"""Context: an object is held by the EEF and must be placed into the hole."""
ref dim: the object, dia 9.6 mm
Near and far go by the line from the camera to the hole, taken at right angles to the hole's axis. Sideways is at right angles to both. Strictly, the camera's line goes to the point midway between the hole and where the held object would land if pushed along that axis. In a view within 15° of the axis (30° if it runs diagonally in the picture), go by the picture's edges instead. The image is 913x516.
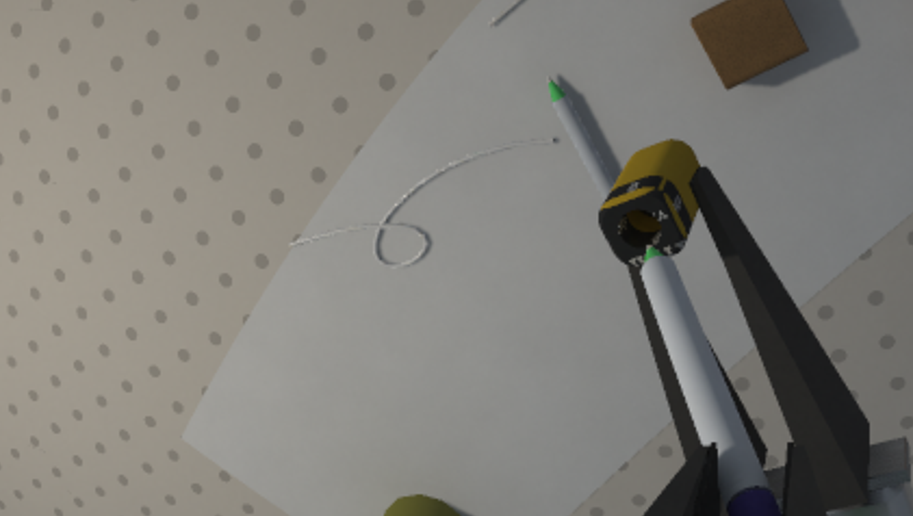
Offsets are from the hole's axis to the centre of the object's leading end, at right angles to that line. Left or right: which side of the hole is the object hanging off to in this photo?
right
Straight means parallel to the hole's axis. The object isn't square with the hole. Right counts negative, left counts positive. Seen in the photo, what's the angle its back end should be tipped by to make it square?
21°
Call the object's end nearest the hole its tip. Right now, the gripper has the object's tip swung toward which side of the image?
Left
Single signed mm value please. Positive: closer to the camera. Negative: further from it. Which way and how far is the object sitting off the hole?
-1
